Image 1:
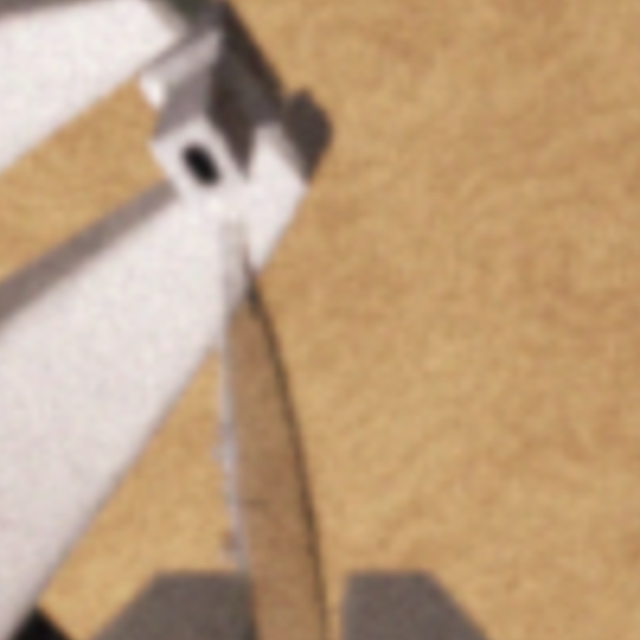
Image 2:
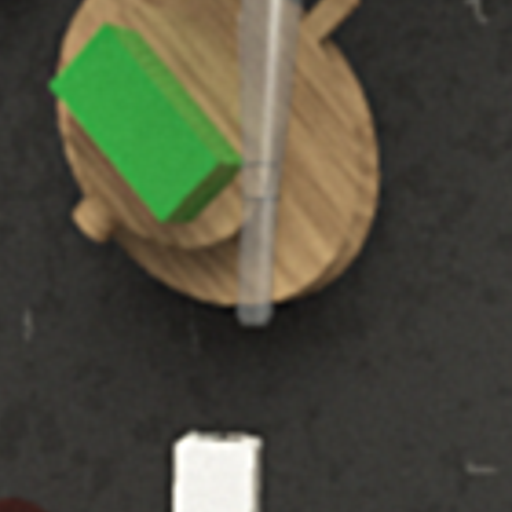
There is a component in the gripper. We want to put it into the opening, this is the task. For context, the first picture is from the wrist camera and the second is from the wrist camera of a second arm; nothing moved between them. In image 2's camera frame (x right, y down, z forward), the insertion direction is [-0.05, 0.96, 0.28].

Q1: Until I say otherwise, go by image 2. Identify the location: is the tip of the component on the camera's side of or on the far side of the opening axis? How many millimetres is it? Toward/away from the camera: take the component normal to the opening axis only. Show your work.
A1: Image 2: tip at x=253, y=323, opening at x=220, y=439
Image 1: tip at x=231, y=234, opening at x=201, y=165
Let g be the gap along the axis, d the offset away from image 2's camera, and s the offset to the right in image 2
s ≈ 2.7 mm
In image 2 it looks 10.6 mm out along the axis: 0.99 g + 0.16 d = 10.6
In image 1 it looks 4.7 mm out along the axis: 0.4 g - 0.7 d + 0.59 s = 4.7
Solving: g = 10.5 mm, d = 1.5 mm
=> 1.5 mm to the far side
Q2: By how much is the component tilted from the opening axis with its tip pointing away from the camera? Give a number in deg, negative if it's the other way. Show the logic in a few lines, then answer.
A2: If it were straight, the component would be seen about 85° from end-on
It's seen about 92° from end-on
Its back end leans 92 - 85 = 7° away from the camera, so its tip points towards the camera
=> -7
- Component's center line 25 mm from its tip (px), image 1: x=250, y=365
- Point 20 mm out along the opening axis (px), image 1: x=185, y=275
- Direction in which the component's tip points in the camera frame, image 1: [-0.10, -0.49, 0.87]
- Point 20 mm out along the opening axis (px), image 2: x=228, y=214
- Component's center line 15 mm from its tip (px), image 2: x=263, y=153
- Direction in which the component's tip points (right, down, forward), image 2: [-0.06, 0.99, 0.16]
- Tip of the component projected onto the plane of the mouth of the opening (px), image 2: x=248, y=438
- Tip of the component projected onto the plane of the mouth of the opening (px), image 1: x=237, y=178
